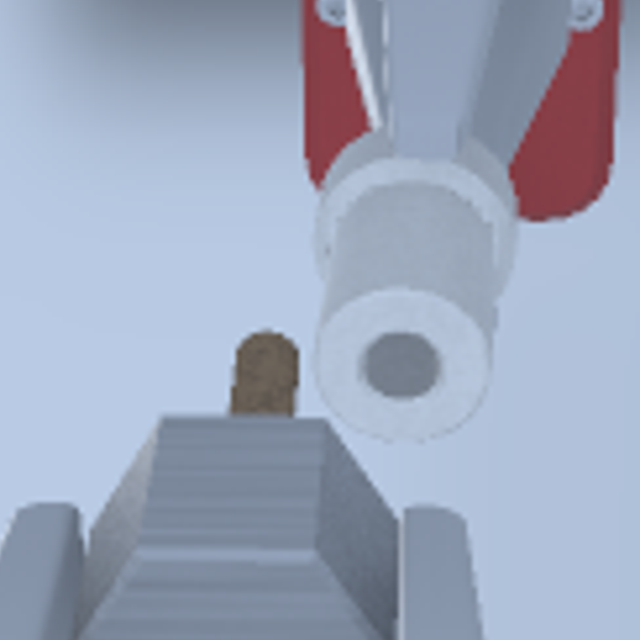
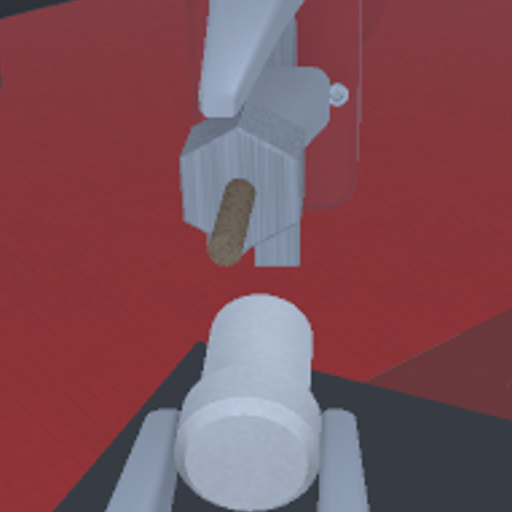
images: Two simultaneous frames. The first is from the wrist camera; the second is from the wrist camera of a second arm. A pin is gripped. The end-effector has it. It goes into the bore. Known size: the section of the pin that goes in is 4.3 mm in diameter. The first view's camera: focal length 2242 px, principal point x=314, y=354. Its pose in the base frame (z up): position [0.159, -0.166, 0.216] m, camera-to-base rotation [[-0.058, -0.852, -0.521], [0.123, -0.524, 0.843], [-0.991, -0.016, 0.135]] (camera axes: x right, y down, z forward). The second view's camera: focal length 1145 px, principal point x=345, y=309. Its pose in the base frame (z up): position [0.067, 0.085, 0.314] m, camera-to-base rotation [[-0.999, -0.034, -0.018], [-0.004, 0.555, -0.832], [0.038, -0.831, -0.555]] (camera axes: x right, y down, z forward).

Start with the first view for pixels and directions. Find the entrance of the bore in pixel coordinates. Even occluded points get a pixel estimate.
x=401, y=370
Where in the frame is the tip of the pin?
x=268, y=358
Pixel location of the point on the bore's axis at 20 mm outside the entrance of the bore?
x=384, y=539
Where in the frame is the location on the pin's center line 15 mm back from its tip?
x=252, y=491
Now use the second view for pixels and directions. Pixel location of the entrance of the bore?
x=261, y=336
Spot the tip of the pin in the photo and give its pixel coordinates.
x=225, y=250
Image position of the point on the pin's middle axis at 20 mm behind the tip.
x=241, y=188
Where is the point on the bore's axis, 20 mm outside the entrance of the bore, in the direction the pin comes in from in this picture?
x=271, y=258
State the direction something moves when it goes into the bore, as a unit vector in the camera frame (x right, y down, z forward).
[0.00, 0.52, -0.85]
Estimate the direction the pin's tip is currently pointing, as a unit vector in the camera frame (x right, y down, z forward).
[-0.02, 0.49, -0.87]
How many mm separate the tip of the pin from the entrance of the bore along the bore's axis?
6.6 mm
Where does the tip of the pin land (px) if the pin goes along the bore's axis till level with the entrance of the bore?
x=220, y=276
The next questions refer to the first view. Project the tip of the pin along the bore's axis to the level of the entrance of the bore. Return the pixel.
x=278, y=308
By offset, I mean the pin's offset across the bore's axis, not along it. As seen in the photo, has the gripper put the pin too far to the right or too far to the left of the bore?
It has put it too far to the left.
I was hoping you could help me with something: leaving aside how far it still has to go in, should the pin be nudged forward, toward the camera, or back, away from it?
back
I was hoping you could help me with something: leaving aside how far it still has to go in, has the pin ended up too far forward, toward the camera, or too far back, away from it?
forward
